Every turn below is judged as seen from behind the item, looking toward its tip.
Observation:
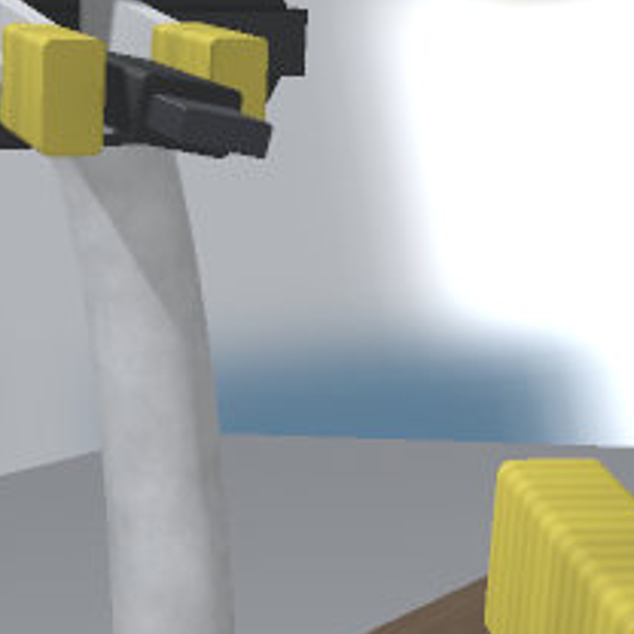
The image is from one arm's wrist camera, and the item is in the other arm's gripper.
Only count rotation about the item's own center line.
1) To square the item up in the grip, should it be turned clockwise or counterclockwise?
Clockwise
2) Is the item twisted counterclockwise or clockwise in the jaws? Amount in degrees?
12° counterclockwise
